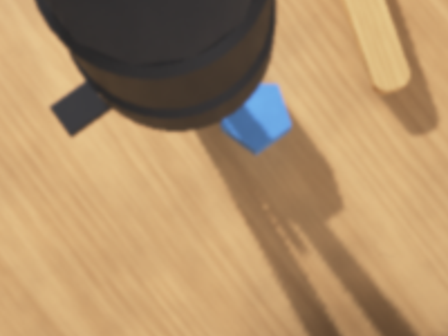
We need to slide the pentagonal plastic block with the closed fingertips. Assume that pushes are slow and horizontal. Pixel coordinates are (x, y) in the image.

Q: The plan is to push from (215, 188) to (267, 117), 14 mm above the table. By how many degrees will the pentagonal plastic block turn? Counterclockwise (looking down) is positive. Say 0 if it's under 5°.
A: 53
